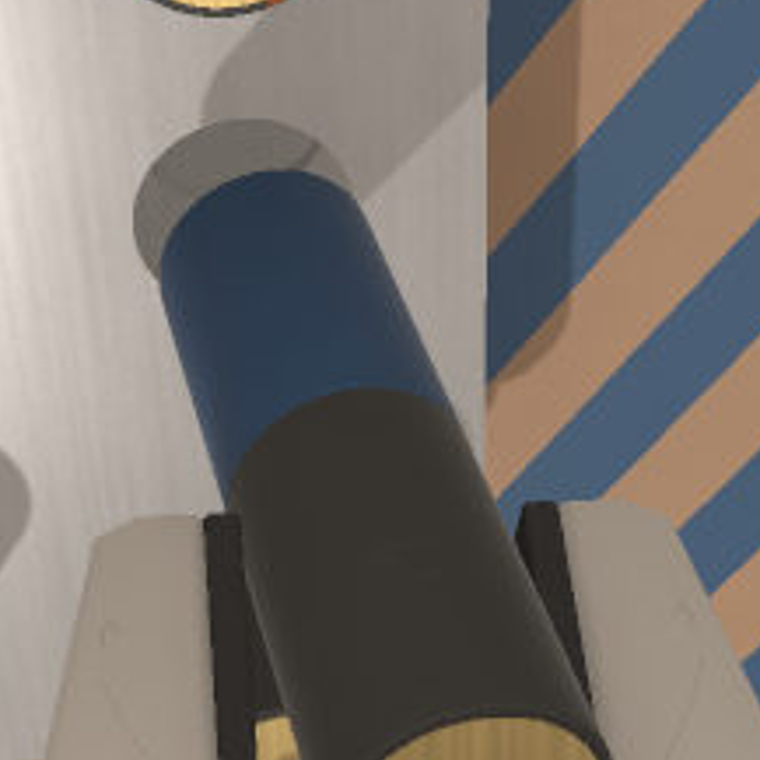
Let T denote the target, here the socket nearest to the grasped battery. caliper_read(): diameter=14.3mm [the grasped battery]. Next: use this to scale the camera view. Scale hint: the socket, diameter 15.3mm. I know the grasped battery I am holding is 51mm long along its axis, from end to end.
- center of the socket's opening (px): (242,219)
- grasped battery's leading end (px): (265,264)
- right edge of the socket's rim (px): (353,202)
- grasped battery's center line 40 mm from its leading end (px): (420,676)
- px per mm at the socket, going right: 14.6
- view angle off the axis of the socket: 31.1 degrees
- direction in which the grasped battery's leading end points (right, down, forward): [-0.14, -0.67, 0.73]
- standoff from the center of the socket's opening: 8.8 mm
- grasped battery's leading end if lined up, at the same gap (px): (251,288)
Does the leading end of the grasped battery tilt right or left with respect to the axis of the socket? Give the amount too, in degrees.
left, 7.3 degrees
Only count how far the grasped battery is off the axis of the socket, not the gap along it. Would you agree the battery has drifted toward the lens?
Yes
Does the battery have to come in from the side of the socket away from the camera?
No
